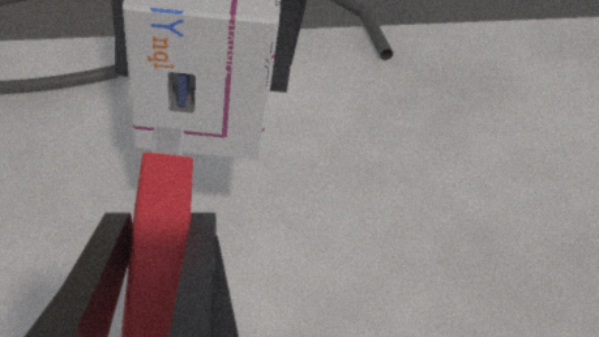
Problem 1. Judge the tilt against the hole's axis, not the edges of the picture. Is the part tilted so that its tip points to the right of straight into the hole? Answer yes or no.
no

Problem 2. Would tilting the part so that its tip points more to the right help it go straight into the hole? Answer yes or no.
yes

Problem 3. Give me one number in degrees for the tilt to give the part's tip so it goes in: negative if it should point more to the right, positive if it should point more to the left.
-5°

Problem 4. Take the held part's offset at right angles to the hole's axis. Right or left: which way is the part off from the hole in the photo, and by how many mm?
Left, 1.5 mm

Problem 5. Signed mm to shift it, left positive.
-1.5 mm

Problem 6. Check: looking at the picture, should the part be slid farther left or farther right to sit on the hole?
Farther right

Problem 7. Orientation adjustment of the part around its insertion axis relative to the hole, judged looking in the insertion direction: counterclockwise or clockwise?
counterclockwise

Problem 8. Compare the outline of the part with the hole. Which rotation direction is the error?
Clockwise

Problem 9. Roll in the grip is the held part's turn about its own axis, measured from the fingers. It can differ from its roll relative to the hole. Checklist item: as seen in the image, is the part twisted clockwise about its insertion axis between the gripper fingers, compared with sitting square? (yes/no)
Yes

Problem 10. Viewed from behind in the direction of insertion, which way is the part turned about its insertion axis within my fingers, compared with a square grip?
Clockwise

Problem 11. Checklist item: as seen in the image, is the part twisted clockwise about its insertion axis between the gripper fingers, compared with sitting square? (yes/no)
Yes

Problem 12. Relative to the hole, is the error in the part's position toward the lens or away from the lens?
Toward the lens
